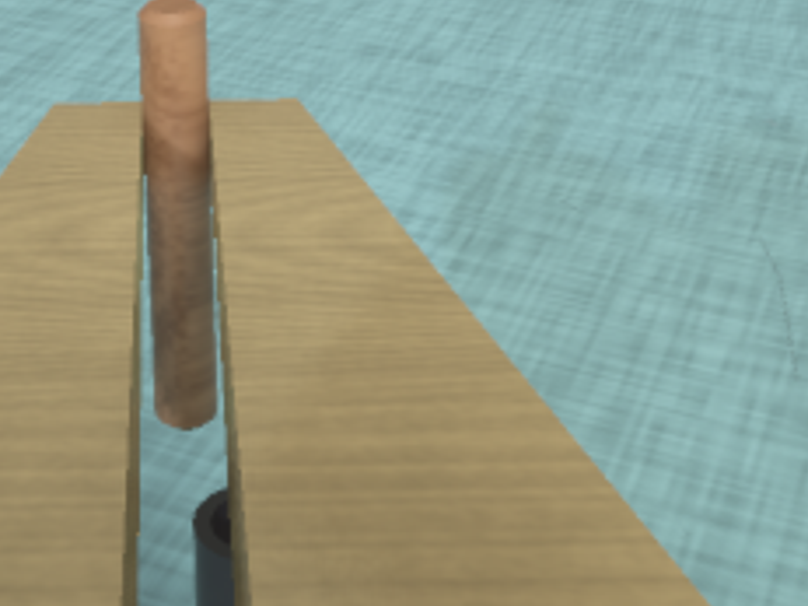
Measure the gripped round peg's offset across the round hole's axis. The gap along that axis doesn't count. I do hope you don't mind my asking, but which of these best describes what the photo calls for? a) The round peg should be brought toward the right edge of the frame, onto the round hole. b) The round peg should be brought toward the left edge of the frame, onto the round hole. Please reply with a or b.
a
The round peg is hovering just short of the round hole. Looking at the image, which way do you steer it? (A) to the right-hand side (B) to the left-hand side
A
